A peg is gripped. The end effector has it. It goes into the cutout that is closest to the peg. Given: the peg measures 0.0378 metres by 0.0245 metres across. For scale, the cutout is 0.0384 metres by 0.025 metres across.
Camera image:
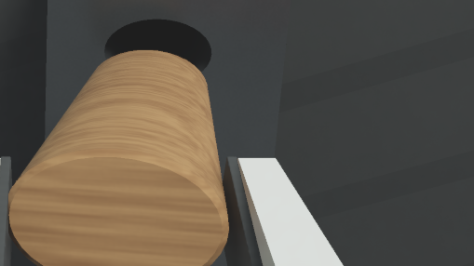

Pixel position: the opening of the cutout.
(157, 52)

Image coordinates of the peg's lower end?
(148, 87)

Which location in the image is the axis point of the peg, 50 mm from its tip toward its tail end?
(139, 120)

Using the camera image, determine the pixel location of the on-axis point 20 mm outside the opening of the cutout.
(162, 72)

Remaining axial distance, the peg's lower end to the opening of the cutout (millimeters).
30.0 mm

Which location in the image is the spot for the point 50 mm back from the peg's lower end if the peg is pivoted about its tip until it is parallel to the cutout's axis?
(159, 157)

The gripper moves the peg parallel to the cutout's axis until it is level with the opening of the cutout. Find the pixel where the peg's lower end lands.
(143, 55)

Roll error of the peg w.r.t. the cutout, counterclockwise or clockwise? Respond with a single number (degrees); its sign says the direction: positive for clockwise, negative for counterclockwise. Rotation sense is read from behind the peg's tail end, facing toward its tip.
-1

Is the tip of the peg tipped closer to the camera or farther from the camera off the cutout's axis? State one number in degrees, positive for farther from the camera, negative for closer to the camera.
13

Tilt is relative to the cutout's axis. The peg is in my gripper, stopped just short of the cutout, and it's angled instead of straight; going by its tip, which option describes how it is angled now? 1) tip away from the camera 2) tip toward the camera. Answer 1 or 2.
1

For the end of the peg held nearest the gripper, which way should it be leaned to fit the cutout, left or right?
right

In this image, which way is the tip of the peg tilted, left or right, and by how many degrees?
Right, 4 degrees

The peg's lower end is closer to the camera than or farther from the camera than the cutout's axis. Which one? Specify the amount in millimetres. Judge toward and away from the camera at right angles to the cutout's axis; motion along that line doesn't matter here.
farther, 0.3 mm
